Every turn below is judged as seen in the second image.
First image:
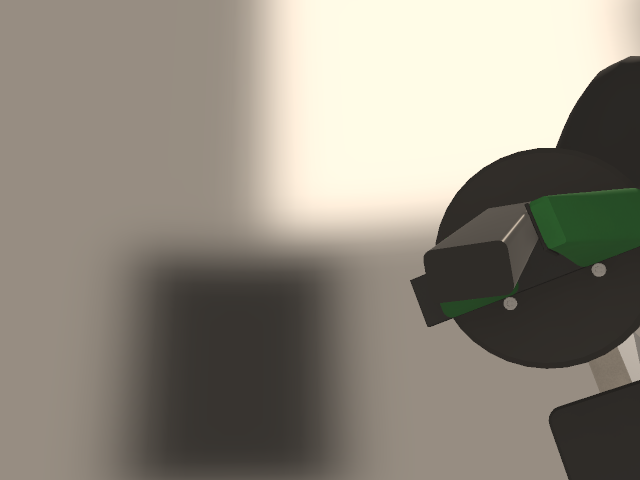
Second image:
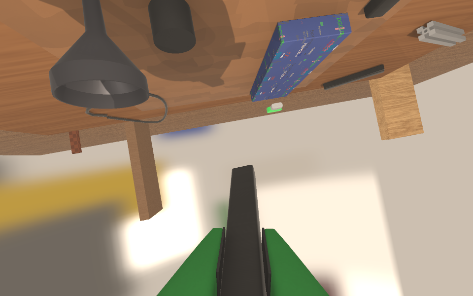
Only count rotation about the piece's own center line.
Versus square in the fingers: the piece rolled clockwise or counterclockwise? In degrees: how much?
counterclockwise, 14°
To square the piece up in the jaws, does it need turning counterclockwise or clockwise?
clockwise
